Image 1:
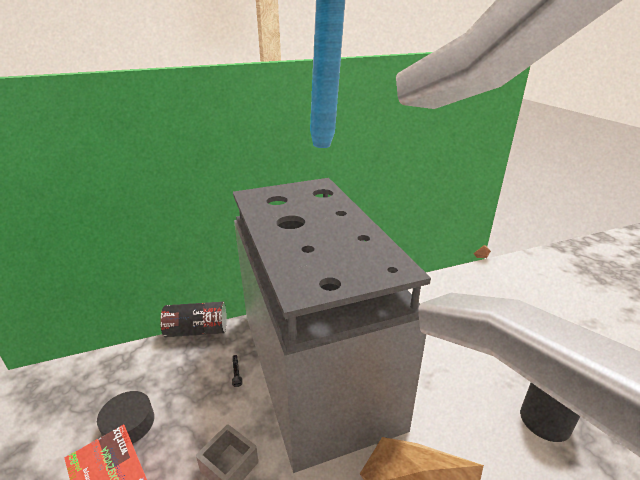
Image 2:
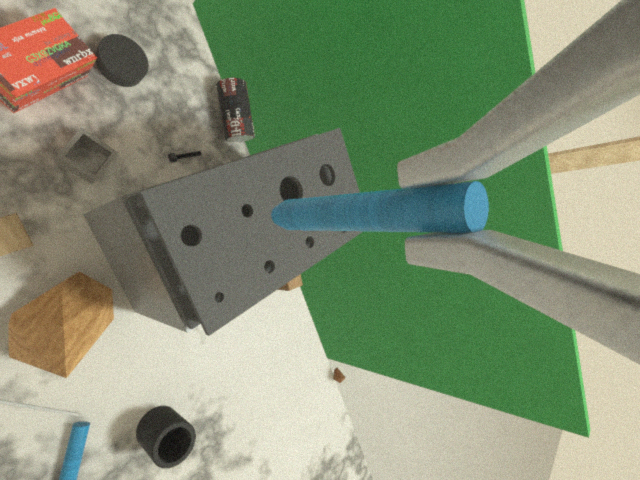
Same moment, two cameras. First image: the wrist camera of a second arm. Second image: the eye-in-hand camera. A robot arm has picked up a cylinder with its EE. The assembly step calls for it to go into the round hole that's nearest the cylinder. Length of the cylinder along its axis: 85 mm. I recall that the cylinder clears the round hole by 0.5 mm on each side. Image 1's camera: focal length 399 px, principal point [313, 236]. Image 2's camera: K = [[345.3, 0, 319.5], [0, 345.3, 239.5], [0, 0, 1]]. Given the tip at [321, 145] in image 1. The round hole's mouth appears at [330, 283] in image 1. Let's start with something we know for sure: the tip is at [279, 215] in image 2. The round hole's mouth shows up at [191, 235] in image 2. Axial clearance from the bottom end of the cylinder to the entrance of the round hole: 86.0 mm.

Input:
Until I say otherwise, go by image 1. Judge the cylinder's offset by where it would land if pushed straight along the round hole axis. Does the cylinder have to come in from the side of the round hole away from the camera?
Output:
Yes
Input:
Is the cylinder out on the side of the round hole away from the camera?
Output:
Yes
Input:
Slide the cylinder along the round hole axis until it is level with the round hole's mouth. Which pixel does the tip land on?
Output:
[322, 281]
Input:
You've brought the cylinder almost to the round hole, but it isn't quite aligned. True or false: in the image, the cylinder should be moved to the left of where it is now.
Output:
False
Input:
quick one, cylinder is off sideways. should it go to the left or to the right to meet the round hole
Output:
to the right
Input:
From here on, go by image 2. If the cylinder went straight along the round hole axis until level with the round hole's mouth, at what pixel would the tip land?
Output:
[195, 227]
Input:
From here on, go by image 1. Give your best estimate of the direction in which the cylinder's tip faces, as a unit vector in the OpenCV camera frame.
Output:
[-0.05, 0.83, 0.55]
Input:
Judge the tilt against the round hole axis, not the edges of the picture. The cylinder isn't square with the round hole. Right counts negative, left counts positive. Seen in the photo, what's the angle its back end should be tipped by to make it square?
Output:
3.8°
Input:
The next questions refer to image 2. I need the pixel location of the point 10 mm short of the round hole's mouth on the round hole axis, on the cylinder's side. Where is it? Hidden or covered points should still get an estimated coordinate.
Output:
[198, 234]
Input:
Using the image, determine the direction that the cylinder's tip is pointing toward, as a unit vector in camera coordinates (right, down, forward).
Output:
[-0.65, -0.03, 0.76]
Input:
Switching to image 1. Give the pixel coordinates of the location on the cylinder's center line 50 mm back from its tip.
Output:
[328, 36]
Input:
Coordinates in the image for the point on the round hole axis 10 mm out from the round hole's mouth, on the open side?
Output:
[330, 270]
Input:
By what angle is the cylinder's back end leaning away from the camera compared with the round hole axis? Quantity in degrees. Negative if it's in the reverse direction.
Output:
-3.1
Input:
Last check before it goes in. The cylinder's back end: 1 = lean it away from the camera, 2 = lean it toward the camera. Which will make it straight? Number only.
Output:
1
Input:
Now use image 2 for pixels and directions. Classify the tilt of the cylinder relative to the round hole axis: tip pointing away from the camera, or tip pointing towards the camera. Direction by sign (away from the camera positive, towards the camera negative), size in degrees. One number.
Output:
+3.4
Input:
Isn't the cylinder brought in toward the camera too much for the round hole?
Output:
No
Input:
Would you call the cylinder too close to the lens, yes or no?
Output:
No
